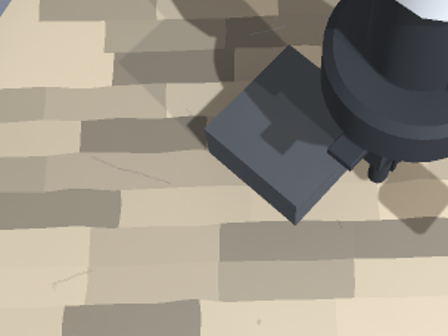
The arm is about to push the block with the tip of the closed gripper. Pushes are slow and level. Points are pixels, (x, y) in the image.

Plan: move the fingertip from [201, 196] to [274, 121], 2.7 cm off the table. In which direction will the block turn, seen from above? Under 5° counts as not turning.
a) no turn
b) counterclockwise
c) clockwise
c
